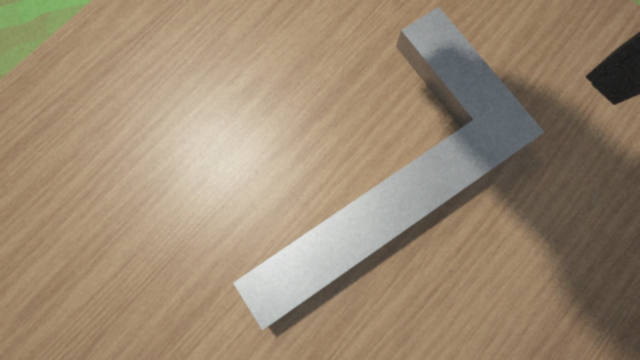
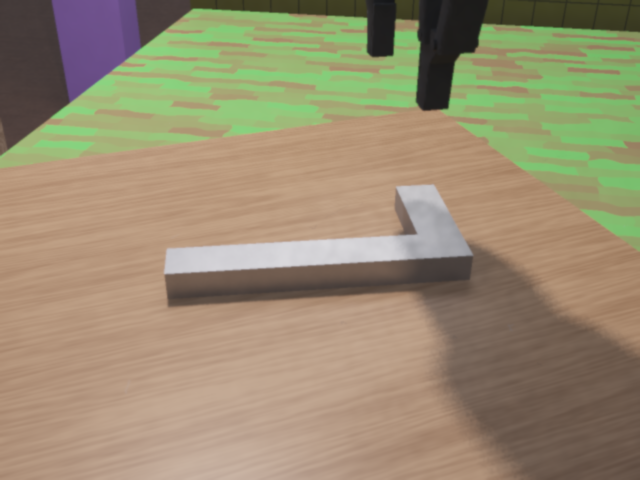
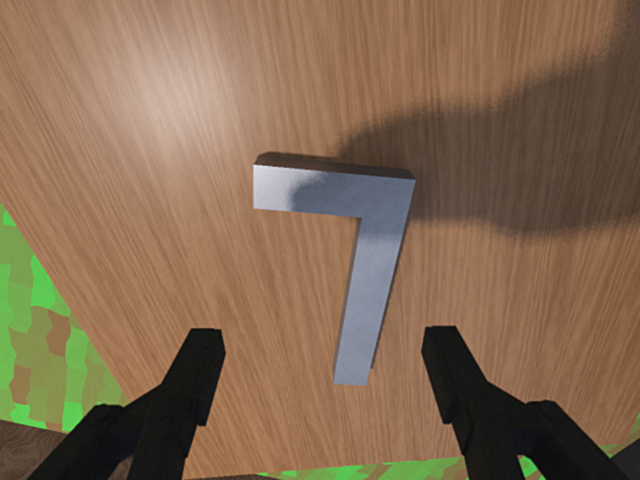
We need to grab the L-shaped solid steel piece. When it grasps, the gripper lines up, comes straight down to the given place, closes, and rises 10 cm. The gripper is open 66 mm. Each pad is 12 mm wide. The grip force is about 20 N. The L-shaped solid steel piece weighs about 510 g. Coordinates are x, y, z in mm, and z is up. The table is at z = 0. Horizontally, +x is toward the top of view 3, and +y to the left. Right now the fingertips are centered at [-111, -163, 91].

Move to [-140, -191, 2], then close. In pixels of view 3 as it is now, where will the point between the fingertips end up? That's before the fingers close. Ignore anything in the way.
[368, 263]

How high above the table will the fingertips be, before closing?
2 mm

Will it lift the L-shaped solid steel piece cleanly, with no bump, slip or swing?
Yes.

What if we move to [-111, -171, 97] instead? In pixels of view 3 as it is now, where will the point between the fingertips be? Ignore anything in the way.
[346, 354]

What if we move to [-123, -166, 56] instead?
[329, 300]

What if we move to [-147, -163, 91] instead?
[322, 408]
